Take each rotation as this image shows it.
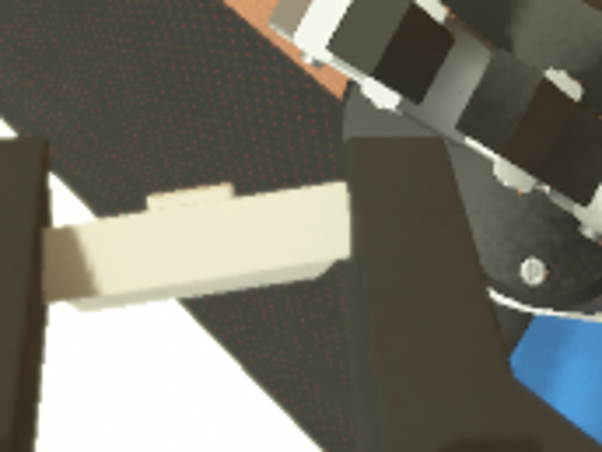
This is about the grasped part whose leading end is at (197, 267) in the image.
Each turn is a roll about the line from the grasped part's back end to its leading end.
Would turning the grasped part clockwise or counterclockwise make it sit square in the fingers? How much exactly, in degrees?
Clockwise, 8 degrees
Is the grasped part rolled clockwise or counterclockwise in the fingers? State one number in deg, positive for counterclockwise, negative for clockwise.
8
